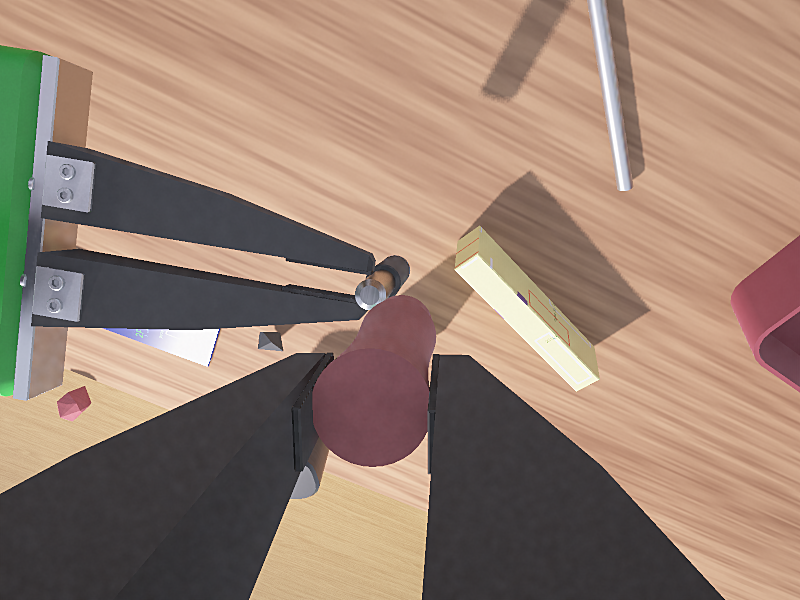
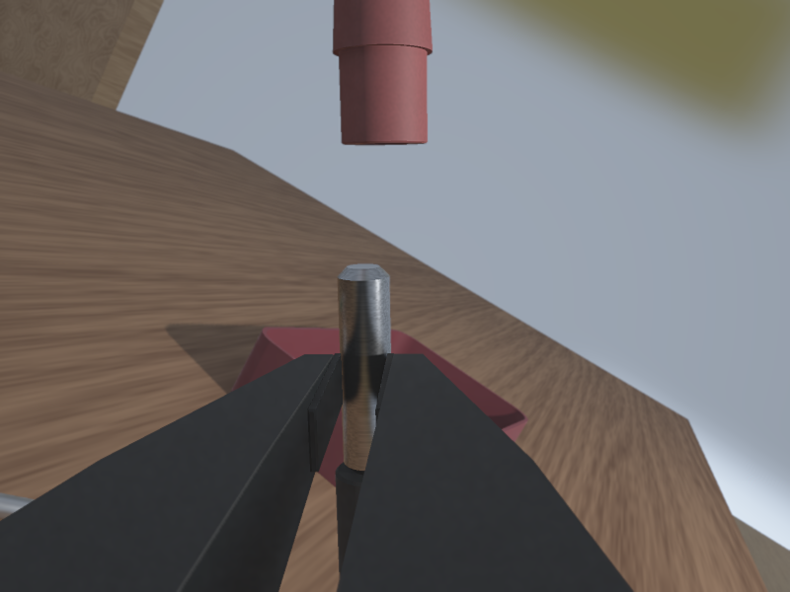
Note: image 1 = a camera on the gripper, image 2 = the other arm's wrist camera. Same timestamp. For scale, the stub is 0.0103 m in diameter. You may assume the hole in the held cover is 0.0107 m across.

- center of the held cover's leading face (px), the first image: (401, 325)
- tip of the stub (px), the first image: (369, 295)
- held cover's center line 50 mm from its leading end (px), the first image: (387, 363)
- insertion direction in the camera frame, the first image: [0.06, -0.12, 0.99]
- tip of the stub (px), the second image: (363, 266)
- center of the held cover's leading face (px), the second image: (384, 144)
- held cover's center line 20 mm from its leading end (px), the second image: (382, 43)
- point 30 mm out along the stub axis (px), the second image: (358, 108)
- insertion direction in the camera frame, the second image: [0.01, 0.98, 0.20]
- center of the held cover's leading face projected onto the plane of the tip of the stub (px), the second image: (386, 256)
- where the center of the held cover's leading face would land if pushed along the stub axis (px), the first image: (407, 313)
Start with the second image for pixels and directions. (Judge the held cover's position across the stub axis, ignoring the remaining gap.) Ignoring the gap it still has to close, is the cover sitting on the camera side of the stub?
No
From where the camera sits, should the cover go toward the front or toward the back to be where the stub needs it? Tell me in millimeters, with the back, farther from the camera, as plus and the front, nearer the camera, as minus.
-12.6 mm
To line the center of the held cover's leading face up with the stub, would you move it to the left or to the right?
left
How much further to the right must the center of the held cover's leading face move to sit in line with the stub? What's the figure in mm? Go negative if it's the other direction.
-4.9
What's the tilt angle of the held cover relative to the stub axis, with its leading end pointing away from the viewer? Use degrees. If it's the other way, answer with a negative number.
-0.6
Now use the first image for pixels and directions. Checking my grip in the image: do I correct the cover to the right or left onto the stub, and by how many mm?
Left, 12.2 mm
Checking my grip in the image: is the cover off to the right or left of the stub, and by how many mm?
Right, 12.2 mm
